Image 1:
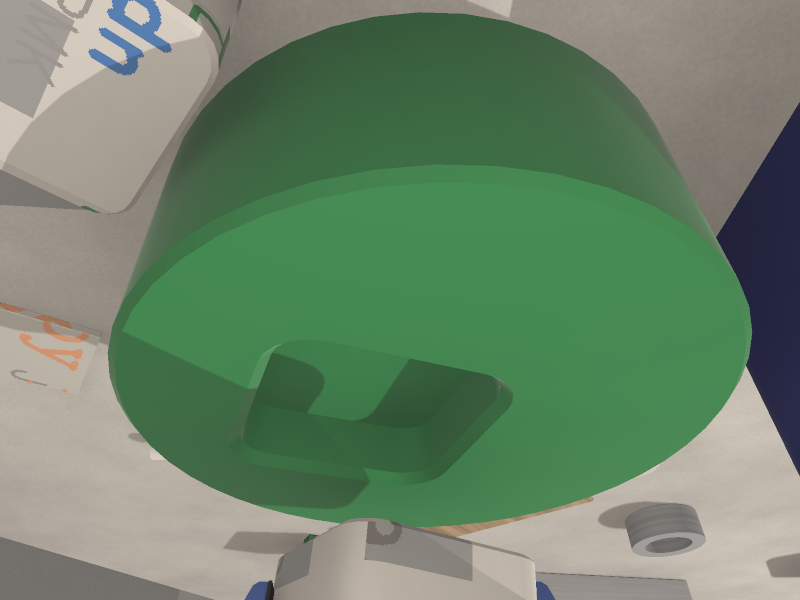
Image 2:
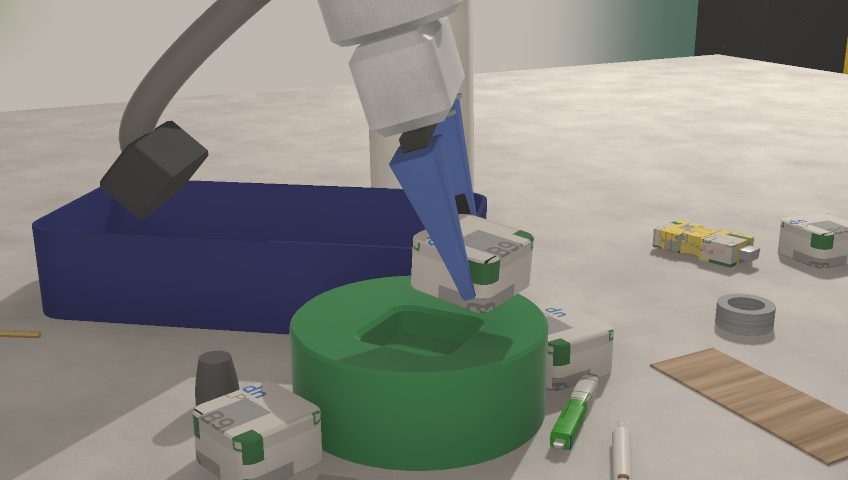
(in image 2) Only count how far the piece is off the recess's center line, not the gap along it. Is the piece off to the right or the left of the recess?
It's off to the right.

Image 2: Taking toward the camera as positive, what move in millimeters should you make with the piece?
4.8 mm

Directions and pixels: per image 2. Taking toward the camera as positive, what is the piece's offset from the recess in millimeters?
-4.8 mm

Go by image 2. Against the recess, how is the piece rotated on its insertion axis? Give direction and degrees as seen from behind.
Clockwise 9°

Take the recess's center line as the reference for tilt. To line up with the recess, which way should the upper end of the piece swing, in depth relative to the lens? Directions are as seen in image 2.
Away from the lens

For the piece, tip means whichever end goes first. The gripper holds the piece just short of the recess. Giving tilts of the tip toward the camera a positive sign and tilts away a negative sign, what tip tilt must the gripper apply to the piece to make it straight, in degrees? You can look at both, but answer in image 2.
+5°

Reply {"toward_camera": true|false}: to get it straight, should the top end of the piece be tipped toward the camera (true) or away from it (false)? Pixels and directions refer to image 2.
{"toward_camera": false}

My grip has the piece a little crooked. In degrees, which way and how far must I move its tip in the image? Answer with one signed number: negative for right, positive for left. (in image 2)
-3°

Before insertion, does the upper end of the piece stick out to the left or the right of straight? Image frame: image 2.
right

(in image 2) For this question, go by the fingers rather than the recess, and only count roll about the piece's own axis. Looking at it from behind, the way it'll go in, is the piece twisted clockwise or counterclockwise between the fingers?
clockwise
